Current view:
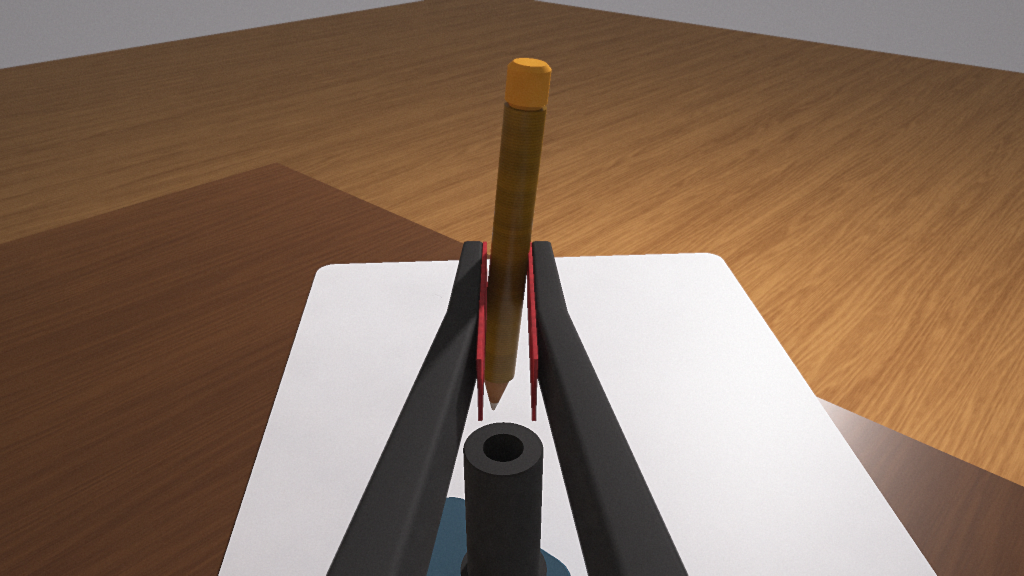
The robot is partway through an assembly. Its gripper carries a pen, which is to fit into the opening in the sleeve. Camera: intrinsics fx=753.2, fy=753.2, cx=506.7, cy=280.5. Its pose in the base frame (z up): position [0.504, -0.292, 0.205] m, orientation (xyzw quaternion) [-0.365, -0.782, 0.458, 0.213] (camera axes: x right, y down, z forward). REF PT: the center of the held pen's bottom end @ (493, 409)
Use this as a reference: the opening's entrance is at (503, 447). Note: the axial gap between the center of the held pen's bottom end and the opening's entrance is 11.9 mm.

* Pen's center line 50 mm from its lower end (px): (512, 226)
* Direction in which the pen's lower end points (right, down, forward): [-0.09, 0.87, 0.49]
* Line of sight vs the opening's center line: 48°
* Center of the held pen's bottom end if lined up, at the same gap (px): (503, 410)
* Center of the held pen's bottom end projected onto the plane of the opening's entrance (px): (493, 445)

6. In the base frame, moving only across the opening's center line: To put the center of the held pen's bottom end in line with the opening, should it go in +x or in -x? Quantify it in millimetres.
-x, 1 mm

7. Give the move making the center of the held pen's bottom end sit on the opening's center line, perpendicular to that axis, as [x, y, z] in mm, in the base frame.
[-1.1, 2.3, 0.0]

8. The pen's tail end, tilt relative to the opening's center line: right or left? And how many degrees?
Right, 5°

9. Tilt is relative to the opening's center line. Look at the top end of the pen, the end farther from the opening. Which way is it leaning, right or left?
Right

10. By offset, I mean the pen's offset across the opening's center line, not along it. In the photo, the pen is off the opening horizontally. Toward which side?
The left side

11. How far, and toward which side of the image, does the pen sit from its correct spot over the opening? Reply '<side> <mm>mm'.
left 2mm

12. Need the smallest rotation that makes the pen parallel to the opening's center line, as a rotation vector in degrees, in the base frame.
[4, 3, 0]

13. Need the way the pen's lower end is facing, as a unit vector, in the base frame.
[0.06, -0.07, -1.00]

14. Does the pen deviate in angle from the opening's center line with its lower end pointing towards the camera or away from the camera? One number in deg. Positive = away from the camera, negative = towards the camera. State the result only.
0

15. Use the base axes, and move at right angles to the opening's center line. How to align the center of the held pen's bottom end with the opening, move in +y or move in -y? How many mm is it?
+y, 2 mm
